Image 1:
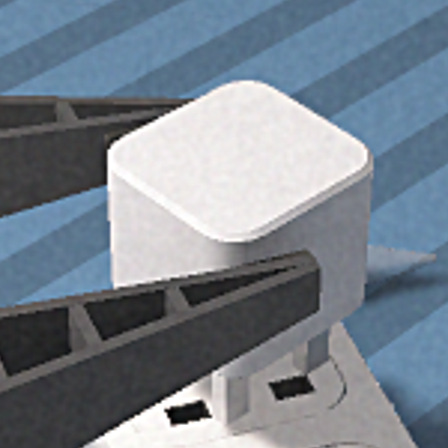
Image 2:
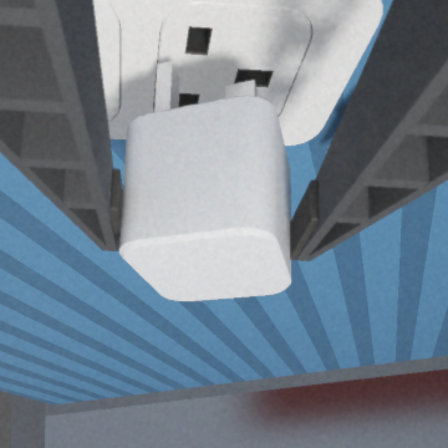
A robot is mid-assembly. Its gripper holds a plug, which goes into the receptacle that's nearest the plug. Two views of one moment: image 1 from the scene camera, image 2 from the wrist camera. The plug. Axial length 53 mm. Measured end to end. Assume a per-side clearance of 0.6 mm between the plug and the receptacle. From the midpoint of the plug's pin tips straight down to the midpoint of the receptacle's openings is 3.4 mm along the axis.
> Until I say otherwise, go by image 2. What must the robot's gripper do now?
Tilt the plug's back end 5 deg right, pivoting on its tip. Turn it 25 deg clockwise, as seen from its back end. Shift the plug 3.6 mm right and 1.0 mm towards the camera. Then slide it straight in.
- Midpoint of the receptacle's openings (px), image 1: (225, 372)
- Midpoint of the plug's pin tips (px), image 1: (238, 366)
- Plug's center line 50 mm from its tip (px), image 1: (240, 167)
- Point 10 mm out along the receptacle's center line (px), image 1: (223, 333)
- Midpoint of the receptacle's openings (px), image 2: (226, 76)
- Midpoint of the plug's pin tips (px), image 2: (214, 92)
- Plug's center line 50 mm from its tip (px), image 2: (210, 261)
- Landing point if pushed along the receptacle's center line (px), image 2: (213, 81)
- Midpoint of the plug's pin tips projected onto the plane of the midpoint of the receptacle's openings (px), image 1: (239, 379)
